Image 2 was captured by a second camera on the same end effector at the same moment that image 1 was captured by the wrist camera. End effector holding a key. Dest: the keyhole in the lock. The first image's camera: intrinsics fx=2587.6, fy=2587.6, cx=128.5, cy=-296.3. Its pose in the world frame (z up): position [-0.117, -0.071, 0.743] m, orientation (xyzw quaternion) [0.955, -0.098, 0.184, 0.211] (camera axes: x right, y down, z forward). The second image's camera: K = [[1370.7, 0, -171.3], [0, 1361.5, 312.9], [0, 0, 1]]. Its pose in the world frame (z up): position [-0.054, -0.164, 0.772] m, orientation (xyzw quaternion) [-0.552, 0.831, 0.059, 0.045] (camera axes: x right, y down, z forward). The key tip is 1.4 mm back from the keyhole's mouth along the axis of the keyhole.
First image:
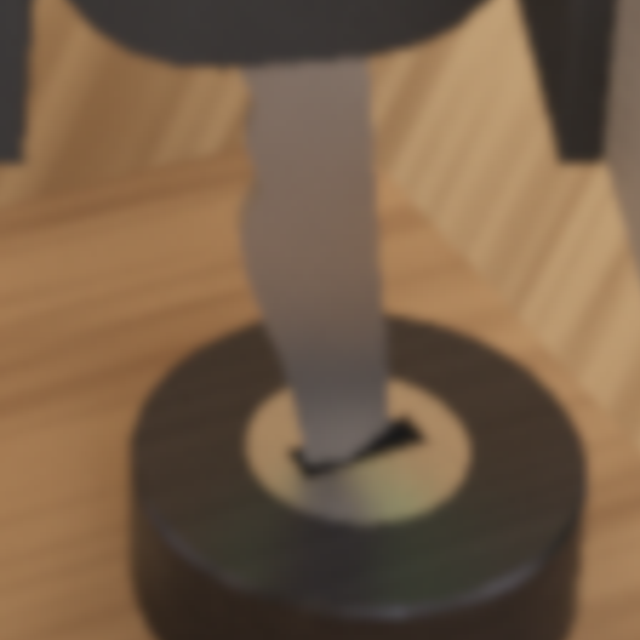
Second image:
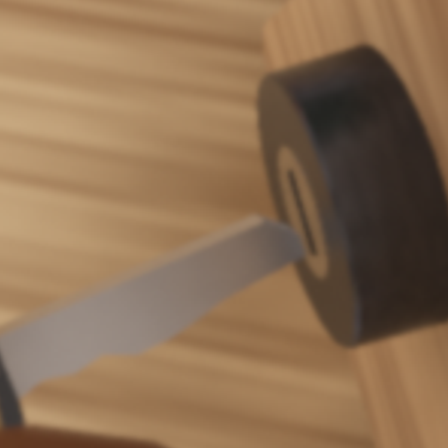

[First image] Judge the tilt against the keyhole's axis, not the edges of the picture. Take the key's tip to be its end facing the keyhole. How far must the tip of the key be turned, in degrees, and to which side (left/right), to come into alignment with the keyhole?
4 degrees, left
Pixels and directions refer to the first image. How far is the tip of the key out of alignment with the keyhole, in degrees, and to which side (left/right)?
4 degrees, right
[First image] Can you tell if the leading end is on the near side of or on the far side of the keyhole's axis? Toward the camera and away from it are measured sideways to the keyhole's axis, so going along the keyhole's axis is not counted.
Near side
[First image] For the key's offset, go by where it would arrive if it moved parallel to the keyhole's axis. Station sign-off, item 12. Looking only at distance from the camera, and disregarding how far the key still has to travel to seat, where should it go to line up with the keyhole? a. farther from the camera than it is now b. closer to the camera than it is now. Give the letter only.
a
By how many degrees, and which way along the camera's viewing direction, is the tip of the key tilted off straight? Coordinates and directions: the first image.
8° away from the camera
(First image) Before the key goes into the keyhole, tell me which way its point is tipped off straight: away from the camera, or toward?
Away
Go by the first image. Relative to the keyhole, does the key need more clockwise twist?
No.
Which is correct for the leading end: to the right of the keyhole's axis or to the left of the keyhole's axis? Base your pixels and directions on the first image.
Left
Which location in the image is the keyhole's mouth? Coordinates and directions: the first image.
[357, 446]
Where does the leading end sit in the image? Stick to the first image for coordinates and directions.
[324, 447]
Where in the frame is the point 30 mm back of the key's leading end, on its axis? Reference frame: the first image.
[297, 92]
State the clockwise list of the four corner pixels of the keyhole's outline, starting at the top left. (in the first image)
[283, 450], [408, 413], [431, 442], [305, 480]
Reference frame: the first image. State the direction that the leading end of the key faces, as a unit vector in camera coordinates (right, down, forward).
[0.09, 0.85, 0.51]
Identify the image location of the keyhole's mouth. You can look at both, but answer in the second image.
[302, 212]
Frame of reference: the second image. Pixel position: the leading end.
[298, 241]
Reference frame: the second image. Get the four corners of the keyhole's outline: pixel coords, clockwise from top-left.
[287, 170], [292, 169], [318, 254], [311, 254]
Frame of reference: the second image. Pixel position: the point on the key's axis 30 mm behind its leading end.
[35, 354]
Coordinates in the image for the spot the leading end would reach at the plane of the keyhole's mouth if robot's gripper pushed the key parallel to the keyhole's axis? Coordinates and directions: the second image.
[311, 237]
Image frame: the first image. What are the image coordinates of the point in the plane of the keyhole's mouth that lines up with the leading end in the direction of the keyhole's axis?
[324, 463]
